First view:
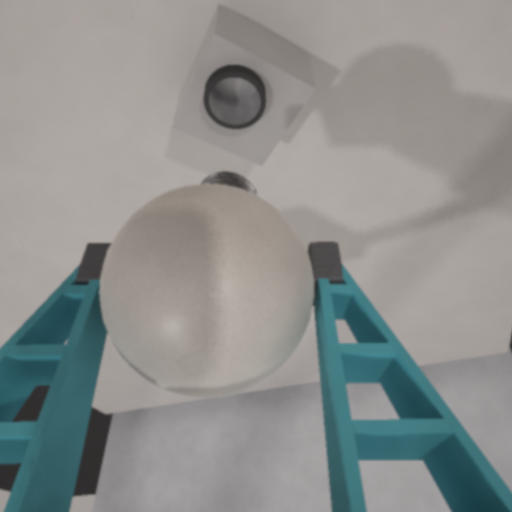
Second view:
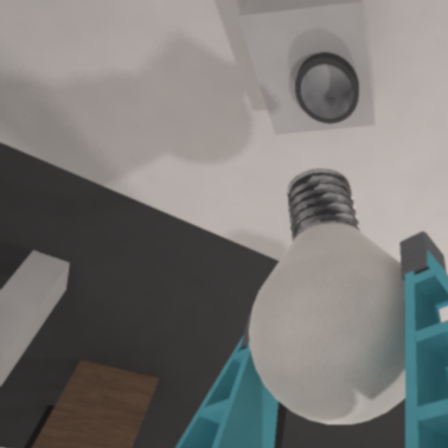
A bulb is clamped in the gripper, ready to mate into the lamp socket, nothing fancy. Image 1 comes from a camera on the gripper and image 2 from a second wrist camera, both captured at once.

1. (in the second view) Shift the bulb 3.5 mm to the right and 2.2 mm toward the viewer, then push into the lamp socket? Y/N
No. That move goes the wrong way. Tilt the bulb's back end 14 degrees to the left and 11 degrees toward the viewer, pivoting on its leading end. Move the bulb 3.5 mm to the left and 2.2 mm toward the viewer. Then push it straight in.
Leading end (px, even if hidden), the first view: (226, 199)
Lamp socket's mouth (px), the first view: (234, 102)
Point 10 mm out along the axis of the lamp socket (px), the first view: (234, 112)
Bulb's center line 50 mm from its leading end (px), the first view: (213, 268)
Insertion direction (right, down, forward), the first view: [-0.01, -0.77, 0.64]
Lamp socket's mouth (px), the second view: (327, 92)
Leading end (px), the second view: (318, 189)
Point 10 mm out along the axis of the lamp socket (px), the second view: (325, 101)
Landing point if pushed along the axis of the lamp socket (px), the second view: (332, 98)
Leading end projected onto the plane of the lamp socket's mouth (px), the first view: (233, 95)
